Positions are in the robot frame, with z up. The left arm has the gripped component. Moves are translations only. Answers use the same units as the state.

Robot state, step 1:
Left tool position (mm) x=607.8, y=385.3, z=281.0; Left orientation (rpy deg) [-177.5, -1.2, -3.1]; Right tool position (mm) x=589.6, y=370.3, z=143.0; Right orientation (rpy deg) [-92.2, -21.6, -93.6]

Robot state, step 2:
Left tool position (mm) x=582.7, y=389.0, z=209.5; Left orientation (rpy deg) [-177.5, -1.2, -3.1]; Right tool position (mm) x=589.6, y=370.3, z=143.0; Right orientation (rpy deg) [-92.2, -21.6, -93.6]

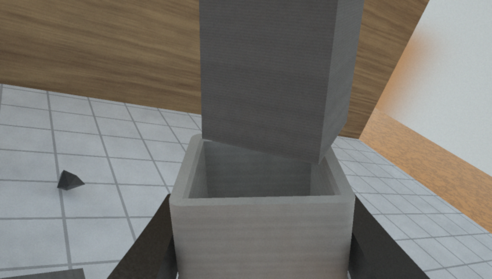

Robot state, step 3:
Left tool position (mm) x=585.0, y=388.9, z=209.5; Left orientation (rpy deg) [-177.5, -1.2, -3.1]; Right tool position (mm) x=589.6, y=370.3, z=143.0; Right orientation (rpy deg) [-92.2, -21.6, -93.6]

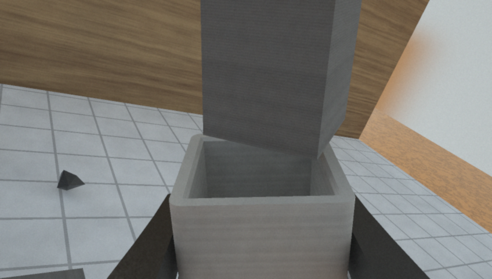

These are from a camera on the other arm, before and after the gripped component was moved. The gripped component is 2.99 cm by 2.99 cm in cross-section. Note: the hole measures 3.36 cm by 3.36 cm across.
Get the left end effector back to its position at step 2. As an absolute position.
x=582.7, y=389.0, z=209.5
